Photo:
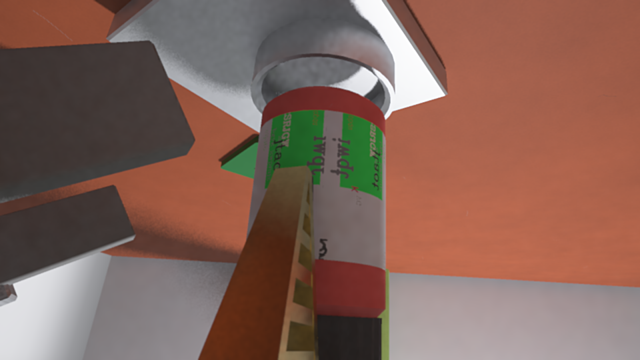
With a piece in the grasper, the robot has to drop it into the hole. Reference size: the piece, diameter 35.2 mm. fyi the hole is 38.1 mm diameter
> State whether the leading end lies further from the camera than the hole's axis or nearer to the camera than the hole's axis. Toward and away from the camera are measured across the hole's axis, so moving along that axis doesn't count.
Nearer
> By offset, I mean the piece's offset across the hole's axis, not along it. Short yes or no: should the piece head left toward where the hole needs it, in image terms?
Yes
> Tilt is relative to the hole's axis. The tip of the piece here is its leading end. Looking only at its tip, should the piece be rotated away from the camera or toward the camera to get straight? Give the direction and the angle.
Away from the camera, 2°
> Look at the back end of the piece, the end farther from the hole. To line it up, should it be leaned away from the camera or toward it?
Toward it
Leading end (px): (323,116)
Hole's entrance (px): (322,102)
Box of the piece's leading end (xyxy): [270, 86, 377, 140]
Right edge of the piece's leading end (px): (377,120)
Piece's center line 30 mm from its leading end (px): (317,217)
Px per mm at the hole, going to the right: 3.2
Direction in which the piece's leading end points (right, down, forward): [0.06, -0.94, 0.33]
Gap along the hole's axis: 7.7 mm
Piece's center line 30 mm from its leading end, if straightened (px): (316,216)
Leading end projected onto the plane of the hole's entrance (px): (325,94)
